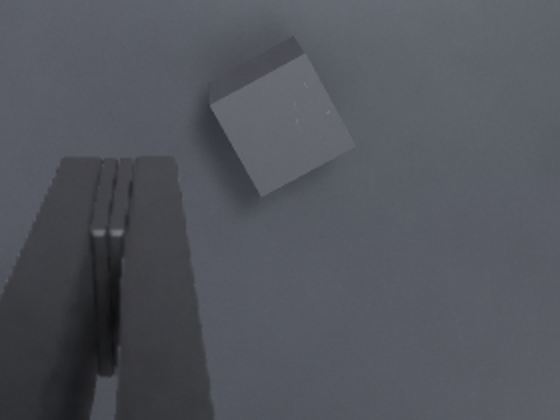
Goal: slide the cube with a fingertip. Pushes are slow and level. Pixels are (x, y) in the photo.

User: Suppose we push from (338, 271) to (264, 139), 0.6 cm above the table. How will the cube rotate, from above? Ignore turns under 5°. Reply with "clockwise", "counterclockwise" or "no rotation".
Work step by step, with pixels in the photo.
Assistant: In the photo, it goes mostly up.
The center of mass is at (278, 112). Projected to the push's height, it's at (275, 106).
The push's line passes left of the center of mass.
Pushing up, left of the center of mass, turns it clockwise.
Answer: clockwise
